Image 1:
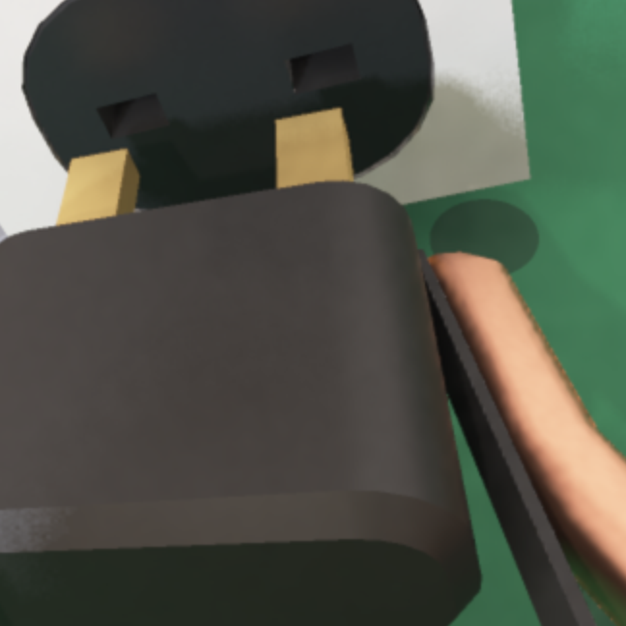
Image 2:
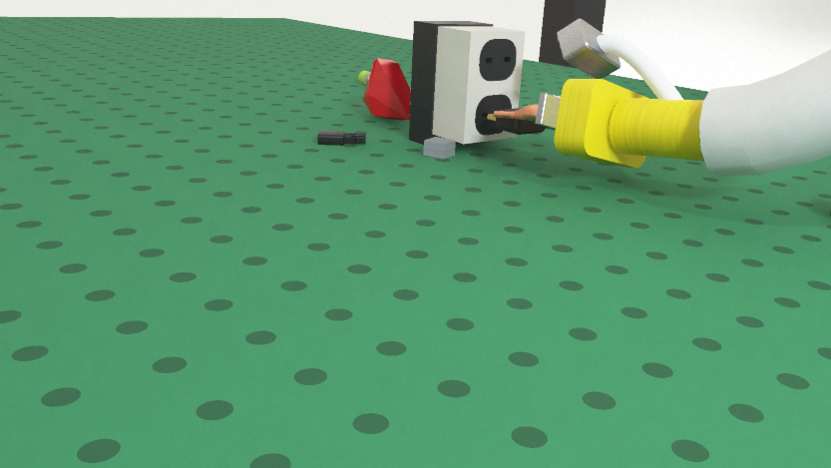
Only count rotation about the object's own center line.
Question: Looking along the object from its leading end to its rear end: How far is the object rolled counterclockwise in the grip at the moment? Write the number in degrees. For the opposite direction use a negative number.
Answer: -15
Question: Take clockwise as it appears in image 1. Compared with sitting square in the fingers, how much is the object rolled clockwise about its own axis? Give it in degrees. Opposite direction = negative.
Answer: -15
